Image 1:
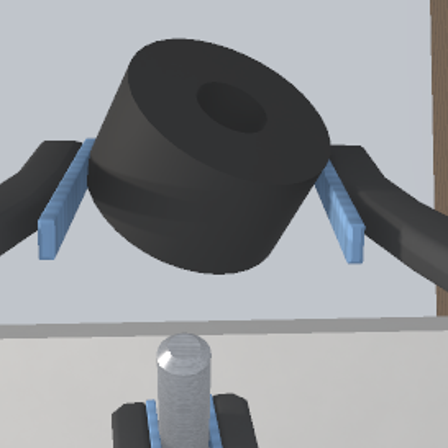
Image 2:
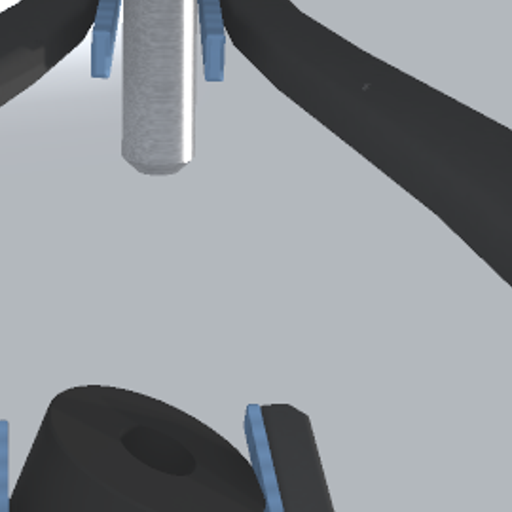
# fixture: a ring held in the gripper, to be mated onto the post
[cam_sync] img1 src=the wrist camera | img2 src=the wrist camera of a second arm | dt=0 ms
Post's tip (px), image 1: (184, 346)
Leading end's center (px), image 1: (183, 197)
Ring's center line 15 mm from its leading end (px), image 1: (231, 109)
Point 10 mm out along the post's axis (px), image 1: (184, 300)
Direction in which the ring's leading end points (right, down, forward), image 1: [-0.40, 0.73, 0.55]
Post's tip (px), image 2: (158, 169)
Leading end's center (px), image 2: (158, 449)
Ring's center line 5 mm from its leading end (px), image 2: (140, 490)
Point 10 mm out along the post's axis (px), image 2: (157, 257)
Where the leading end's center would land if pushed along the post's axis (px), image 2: (161, 174)
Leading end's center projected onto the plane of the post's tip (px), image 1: (183, 357)

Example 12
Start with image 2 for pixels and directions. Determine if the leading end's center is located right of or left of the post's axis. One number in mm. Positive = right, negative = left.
+0.3

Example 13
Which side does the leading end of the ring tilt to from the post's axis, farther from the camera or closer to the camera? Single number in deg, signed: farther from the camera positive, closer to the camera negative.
+2

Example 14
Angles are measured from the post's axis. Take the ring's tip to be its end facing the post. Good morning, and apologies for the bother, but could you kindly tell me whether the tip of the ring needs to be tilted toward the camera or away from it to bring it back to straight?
Toward

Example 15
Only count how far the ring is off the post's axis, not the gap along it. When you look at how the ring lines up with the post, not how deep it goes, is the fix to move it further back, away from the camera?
Yes

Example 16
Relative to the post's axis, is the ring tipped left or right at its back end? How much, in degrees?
Left, 22°

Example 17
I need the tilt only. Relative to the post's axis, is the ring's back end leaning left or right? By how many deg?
Left, 22°
